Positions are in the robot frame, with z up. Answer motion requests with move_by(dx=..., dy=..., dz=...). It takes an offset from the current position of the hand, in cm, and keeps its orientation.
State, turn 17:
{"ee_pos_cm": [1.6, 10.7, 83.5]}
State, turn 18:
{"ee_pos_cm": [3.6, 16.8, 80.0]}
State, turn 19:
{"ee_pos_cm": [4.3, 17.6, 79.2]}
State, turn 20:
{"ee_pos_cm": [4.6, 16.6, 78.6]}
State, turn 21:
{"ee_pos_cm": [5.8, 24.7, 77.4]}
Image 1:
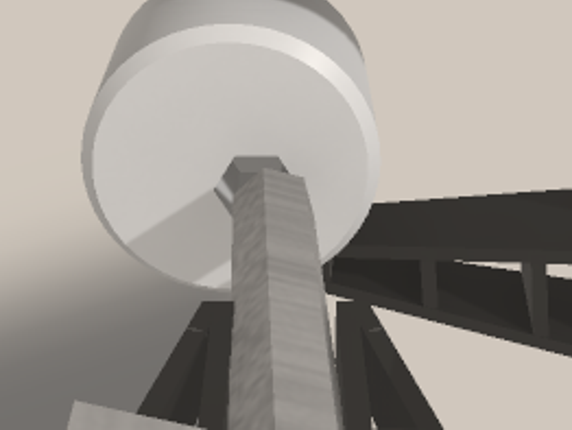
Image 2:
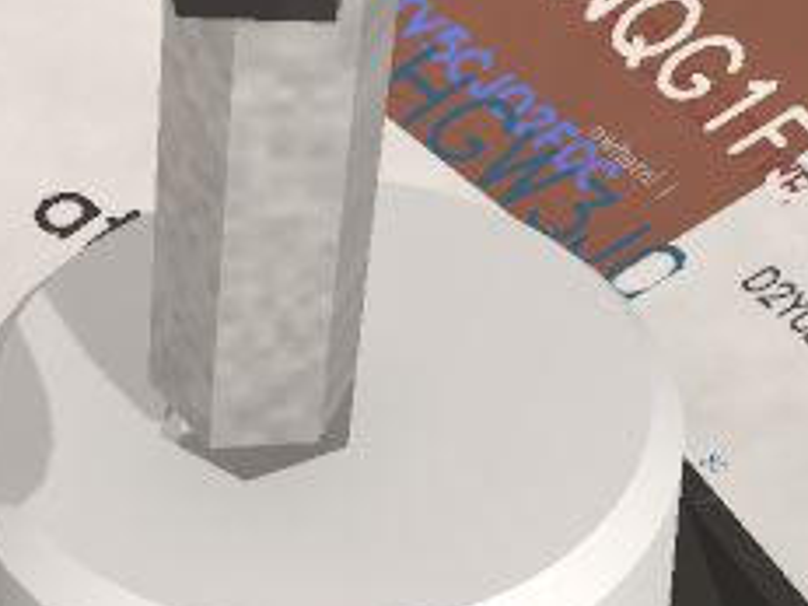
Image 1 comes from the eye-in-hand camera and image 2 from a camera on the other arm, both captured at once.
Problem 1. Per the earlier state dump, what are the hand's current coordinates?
[5.8, 24.7, 77.4]
